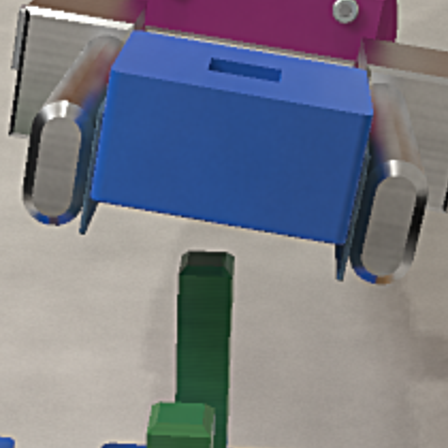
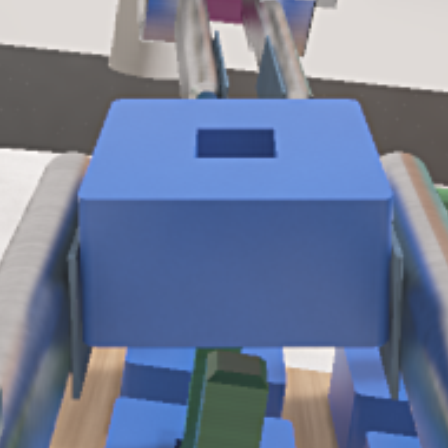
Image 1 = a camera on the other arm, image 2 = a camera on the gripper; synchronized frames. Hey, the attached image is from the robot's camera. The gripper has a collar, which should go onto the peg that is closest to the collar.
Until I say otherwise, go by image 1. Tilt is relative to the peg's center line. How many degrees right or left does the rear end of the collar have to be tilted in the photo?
9° left.

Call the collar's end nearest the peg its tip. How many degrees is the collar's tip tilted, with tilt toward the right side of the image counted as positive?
-9°

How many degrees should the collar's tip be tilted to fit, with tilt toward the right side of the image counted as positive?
9°

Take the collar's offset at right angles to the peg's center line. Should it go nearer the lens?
No

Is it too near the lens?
Yes

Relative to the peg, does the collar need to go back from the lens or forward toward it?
Back from the lens, 2 mm.

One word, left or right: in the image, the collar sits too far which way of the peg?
right

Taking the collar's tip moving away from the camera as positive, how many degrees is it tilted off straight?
-6°

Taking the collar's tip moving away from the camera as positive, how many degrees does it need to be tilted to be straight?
6°

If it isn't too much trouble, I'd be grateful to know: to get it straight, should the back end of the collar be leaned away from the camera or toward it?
Toward
